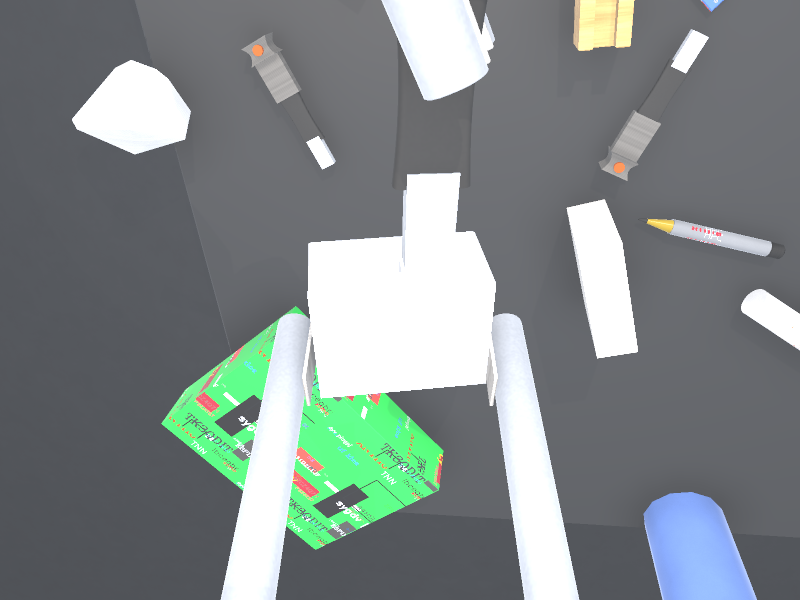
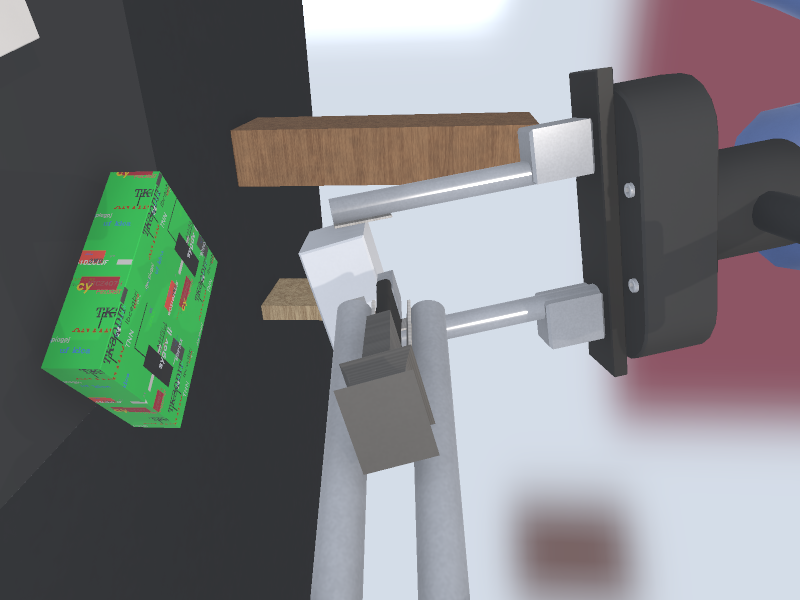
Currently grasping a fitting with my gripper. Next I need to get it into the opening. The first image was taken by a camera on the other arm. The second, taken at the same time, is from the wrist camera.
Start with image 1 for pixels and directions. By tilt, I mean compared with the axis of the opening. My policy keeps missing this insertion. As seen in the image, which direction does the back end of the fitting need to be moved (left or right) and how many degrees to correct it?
Left, 2 degrees
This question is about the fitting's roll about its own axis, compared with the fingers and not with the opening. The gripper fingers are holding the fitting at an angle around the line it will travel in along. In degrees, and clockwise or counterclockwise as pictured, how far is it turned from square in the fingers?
17 degrees, counterclockwise
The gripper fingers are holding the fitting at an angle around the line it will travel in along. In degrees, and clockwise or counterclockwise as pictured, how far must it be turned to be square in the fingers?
17 degrees, clockwise
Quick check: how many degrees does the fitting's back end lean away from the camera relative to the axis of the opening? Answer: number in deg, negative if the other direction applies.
0
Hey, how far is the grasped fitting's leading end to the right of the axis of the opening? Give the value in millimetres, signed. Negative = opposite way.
10.5
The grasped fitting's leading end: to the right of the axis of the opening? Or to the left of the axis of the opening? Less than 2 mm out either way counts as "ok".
right
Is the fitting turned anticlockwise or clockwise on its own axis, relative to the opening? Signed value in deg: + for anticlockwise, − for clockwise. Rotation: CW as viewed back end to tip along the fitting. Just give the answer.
0
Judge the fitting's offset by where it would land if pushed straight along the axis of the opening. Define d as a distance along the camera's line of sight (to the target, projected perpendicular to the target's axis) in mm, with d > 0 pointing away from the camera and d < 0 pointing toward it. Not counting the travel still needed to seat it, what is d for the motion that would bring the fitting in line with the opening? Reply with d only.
11.8
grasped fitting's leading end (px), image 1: [426, 263]
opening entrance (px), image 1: [376, 266]
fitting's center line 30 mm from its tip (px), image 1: [434, 111]
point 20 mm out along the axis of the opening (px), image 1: [372, 183]
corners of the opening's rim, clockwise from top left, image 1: [351, 260], [398, 257], [401, 272], [353, 275]
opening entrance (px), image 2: [359, 312]
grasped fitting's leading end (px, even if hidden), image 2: [389, 285]
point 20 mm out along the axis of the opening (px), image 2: [357, 337]
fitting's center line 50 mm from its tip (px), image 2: [388, 347]
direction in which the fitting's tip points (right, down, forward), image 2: [-0.01, -0.31, 0.95]
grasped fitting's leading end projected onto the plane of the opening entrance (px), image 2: [389, 277]
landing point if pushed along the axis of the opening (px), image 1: [426, 297]
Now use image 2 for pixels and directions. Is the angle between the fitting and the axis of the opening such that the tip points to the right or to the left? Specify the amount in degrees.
right, 1°
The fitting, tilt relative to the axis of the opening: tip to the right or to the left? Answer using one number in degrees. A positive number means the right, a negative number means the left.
1
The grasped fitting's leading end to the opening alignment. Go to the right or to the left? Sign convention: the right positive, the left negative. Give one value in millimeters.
-9.0
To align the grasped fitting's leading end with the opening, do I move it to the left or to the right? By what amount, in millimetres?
left, 9.0 mm
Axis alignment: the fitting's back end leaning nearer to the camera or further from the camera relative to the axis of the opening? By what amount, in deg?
nearer, 2°
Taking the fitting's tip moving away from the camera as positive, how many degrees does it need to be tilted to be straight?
-2°
